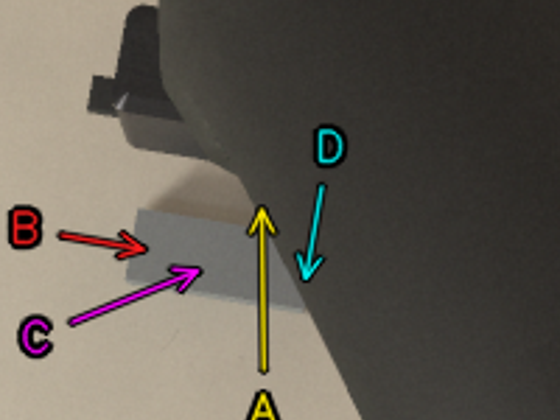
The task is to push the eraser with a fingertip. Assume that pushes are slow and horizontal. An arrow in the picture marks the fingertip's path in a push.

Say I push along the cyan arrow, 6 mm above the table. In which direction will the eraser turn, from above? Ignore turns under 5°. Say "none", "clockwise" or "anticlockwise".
clockwise
